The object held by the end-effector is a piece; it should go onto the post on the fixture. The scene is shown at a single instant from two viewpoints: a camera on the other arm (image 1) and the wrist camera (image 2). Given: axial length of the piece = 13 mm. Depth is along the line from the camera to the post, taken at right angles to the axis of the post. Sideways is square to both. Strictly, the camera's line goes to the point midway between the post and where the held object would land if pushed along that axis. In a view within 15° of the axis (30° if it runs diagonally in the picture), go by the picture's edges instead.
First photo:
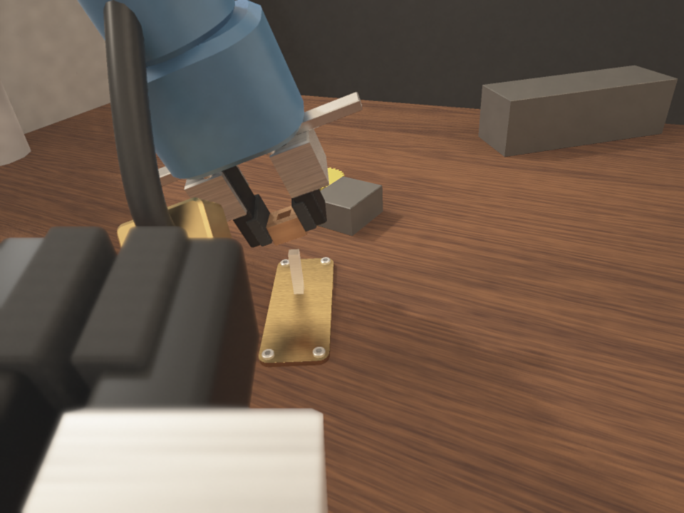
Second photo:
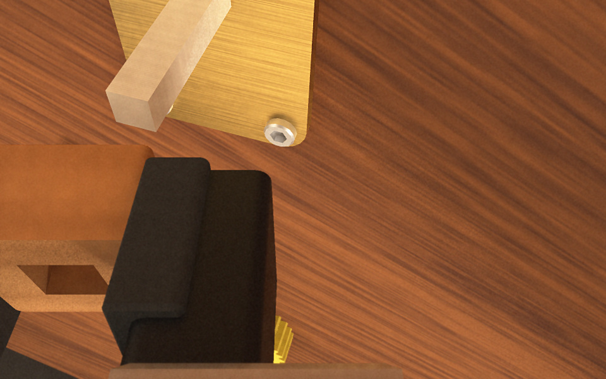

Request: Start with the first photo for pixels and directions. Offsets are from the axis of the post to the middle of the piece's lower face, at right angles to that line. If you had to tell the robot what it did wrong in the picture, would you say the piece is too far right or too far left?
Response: I'd say it's too far right.
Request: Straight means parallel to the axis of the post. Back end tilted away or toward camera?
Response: away
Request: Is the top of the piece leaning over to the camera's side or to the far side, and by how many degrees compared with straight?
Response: To the far side, 5 degrees.
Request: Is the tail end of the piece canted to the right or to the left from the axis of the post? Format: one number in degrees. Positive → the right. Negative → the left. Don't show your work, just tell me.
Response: -16
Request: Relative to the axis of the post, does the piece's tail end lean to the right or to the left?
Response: Left
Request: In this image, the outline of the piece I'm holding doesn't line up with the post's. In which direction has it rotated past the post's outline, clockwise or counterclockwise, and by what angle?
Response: Counterclockwise, 2°.
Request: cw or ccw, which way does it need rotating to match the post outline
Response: cw
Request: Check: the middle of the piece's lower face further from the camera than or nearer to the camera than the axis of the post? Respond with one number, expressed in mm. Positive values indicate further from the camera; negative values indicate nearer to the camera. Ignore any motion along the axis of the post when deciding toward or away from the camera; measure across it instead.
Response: 2.7
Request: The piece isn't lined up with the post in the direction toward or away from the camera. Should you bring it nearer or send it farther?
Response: Nearer
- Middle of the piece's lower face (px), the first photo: x=292, y=232
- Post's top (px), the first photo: x=293, y=252
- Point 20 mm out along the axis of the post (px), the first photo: x=289, y=223
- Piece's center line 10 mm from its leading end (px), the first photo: x=285, y=218
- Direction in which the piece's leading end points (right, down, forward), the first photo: [0.35, 0.81, 0.47]
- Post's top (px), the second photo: x=131, y=111
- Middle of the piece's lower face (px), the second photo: x=89, y=191
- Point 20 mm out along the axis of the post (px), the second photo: x=54, y=229
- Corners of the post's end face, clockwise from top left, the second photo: x=105, y=90, x=147, y=101, x=156, y=132, x=116, y=121
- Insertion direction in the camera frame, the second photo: [0.29, -0.78, 0.56]
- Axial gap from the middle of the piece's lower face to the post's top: 12.2 mm
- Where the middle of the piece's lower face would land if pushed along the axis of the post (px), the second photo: x=132, y=124
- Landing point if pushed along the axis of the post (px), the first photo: x=294, y=249
